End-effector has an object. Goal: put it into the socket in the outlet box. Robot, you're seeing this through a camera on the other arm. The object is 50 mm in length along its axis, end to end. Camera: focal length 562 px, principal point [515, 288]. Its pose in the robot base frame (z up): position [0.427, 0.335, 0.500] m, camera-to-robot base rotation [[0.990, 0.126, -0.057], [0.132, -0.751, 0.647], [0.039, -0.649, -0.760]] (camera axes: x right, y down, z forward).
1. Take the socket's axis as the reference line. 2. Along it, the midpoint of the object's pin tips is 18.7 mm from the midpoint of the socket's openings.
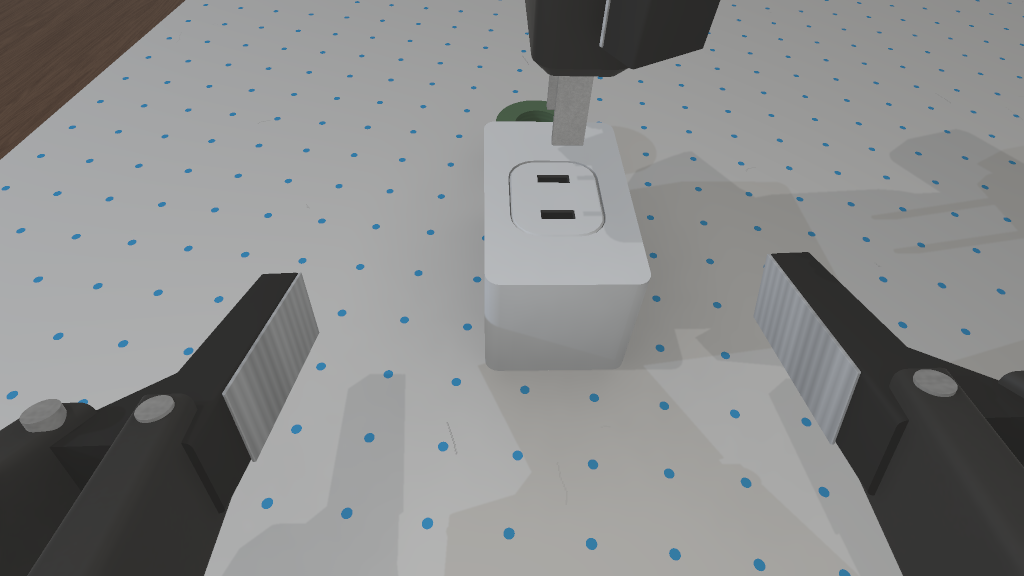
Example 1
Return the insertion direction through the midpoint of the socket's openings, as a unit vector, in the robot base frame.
[0.00, 0.00, -1.00]
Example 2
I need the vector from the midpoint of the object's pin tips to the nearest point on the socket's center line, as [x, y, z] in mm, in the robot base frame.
[0.0, 0.0, 0.0]
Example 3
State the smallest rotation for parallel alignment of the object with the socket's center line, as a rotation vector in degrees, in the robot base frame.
[0, 0, 0]
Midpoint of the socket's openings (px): [555, 196]
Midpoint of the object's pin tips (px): [564, 126]
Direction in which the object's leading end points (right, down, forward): [-0.04, 0.65, 0.76]
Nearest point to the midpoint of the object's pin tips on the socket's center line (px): [563, 126]
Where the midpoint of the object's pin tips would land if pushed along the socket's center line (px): [555, 196]
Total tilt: 0°
